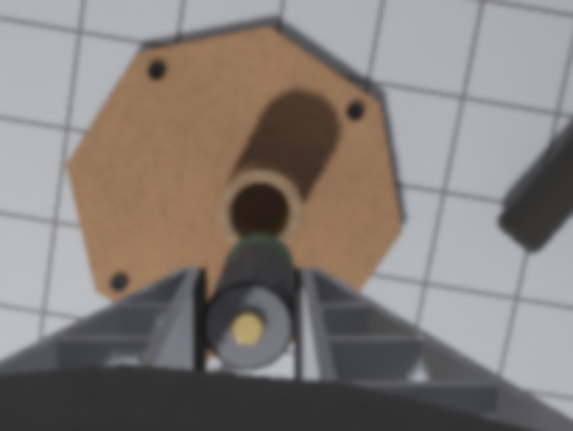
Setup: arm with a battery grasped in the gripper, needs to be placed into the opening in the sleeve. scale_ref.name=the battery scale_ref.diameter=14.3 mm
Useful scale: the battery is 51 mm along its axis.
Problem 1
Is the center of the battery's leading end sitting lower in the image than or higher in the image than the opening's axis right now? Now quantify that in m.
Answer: lower, 0.0006 m
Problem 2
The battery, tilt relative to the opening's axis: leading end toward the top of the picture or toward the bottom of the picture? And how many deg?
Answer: down, 2°
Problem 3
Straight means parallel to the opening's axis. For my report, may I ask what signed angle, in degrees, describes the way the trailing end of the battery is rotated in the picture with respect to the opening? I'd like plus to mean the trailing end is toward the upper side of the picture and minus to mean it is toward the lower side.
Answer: +2°
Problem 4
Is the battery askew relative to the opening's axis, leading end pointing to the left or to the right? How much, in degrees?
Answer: right, 1°
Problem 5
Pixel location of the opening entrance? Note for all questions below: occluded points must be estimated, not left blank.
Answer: (260, 212)
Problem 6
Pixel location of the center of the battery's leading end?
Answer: (260, 267)
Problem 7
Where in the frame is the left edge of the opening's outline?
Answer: (230, 212)
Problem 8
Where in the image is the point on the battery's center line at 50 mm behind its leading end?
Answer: (247, 327)
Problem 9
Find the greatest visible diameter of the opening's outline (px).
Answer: 60 px
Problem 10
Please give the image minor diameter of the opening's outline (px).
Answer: 59 px
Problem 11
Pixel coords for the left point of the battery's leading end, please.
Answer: (225, 267)
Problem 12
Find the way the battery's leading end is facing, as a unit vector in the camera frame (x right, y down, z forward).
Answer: [0.02, -0.15, 0.99]
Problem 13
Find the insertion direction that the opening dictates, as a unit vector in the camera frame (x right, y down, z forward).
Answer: [0.00, -0.18, 0.98]
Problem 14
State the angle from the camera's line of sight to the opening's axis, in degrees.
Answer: 9°
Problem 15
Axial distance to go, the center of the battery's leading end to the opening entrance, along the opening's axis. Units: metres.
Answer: Unclear when looking along the axis: probably 0.0620 to 0.0890 m. A look from the side would settle it.
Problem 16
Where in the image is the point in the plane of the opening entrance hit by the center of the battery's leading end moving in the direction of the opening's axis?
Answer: (263, 214)
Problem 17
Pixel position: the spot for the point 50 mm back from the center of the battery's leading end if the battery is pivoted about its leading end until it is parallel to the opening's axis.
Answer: (255, 336)
